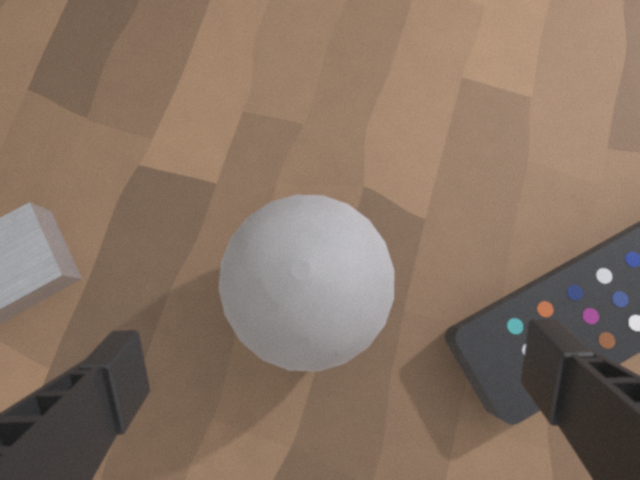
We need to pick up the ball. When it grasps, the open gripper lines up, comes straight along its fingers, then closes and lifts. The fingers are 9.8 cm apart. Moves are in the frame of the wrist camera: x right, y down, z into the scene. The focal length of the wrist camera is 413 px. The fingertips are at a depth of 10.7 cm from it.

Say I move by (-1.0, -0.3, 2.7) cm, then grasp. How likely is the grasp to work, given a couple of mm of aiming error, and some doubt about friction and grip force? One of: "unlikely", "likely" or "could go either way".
unlikely

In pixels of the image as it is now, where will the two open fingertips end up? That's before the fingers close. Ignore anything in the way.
(149, 328) and (451, 320)

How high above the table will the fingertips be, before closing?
7.4 cm
